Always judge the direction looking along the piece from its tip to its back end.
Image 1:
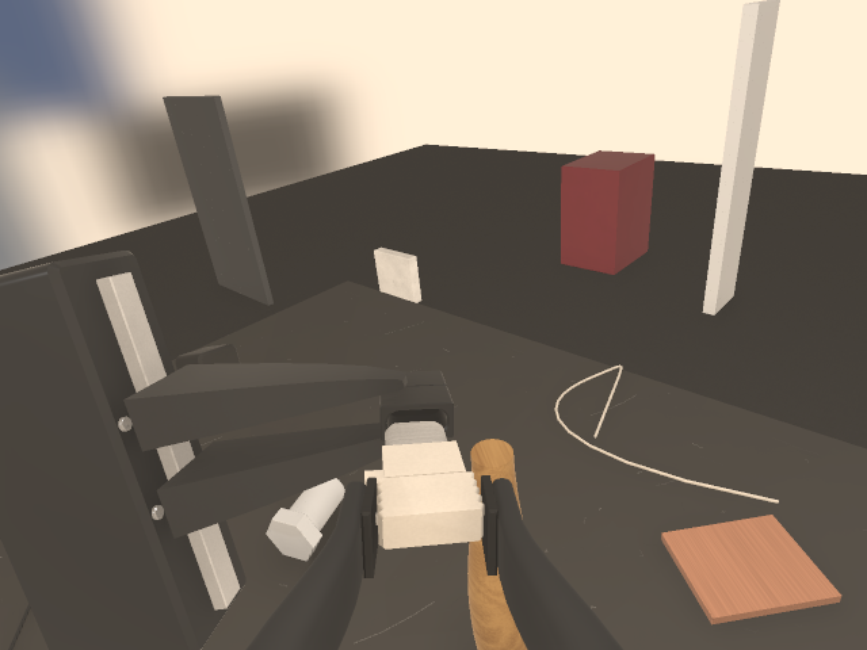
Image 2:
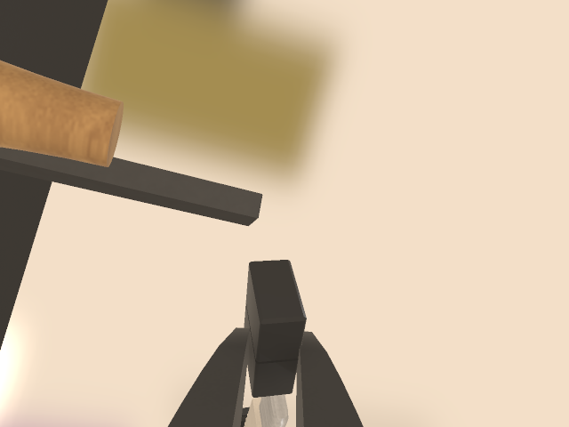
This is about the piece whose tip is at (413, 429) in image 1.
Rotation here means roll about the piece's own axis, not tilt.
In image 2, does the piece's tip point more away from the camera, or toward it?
toward

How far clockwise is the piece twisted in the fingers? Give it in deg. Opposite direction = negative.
-1
